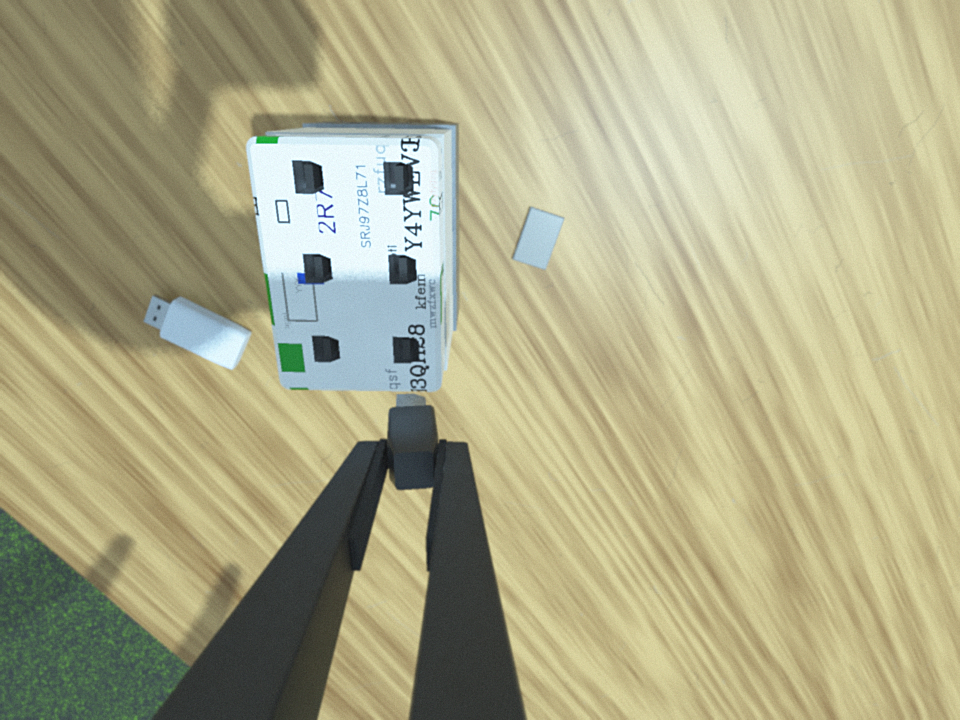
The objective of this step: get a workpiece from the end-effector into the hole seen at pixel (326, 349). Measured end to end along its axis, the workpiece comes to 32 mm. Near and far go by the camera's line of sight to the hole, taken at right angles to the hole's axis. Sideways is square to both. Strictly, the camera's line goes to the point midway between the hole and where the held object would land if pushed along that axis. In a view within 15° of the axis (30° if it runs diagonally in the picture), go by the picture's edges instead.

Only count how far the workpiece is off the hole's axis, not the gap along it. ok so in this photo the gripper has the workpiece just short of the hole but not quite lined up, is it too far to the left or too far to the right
too far to the right
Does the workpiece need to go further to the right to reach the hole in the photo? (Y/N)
N
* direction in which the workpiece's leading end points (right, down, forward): [-0.13, -0.32, 0.94]
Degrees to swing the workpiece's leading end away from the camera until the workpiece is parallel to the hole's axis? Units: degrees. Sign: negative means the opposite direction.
-8
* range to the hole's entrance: 17.9 cm
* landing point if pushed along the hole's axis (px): [423, 360]
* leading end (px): [411, 407]
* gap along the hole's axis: 30 mm
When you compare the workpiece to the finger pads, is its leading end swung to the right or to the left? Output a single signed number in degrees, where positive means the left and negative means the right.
8
